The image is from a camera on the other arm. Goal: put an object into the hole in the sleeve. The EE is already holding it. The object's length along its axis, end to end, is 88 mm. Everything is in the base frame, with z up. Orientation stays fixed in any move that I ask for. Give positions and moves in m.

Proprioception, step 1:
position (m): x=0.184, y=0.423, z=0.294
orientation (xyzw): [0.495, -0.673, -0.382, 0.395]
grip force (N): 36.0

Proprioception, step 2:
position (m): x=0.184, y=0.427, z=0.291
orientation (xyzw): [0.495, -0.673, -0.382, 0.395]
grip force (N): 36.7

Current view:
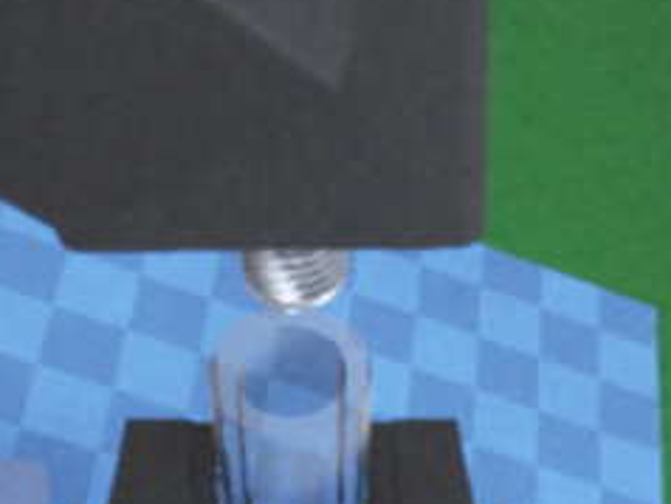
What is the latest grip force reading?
36.7 N
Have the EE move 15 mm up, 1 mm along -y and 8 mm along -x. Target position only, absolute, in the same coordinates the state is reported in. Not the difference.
x=0.176, y=0.426, z=0.306
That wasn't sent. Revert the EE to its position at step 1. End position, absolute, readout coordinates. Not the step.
x=0.184, y=0.423, z=0.294
